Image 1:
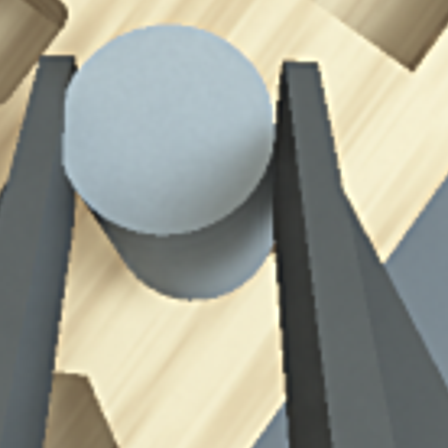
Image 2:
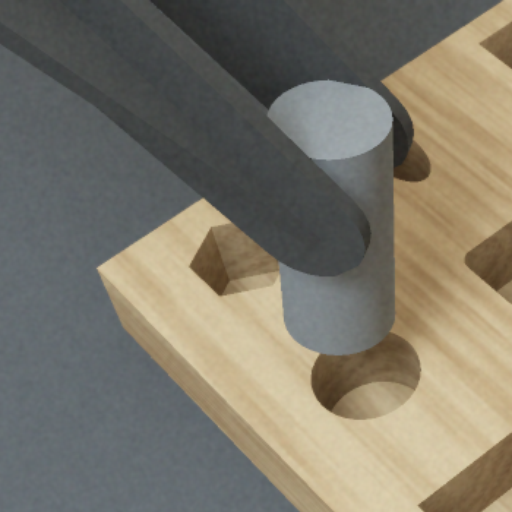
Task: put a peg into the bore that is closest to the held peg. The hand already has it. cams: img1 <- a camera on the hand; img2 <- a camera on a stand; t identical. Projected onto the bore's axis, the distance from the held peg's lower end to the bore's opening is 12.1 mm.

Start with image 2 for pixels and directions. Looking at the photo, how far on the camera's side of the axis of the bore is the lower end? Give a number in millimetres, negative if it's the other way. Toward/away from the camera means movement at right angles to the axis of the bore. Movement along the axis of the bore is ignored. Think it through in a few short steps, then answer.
Lower end at (339,314), bore at (365,373)
Gap along the axis ≈ 12.1 mm
Pushed straight in, it lands at (349,352)
Its miss has a component of 25.0 px away from the camera
Scale that way ≈ 4.09 px/mm
Offset = 25.0 / 4.09 = 6.1 mm
=> -6.1
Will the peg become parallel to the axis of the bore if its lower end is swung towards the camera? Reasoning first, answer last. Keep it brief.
If it were straight, the peg would be seen about 39° from end-on
It's seen about 44° from end-on
Its tail end leans 44 - 39 = 5° away from the camera, so its lower end points towards the camera
=> no
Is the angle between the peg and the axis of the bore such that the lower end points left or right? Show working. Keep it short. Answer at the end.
Lower end at (339,314)
30 mm back along its center line: (333,195)
If it were straight, that would be at (312,210)
The difference has a component of 24.6 px right
At about 5.71 px/mm, that's 24.6 / 5.71 = 4.3 mm
Its tail end leans asin(4.3 / 30) = 8° that way, so its lower end points left
=> left
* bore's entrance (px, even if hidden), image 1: (219,196)
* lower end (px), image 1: (194,220)
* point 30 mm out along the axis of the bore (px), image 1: (245,165)
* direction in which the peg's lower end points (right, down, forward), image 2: [-0.05, 0.67, 0.74]
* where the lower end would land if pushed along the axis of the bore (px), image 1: (186,228)
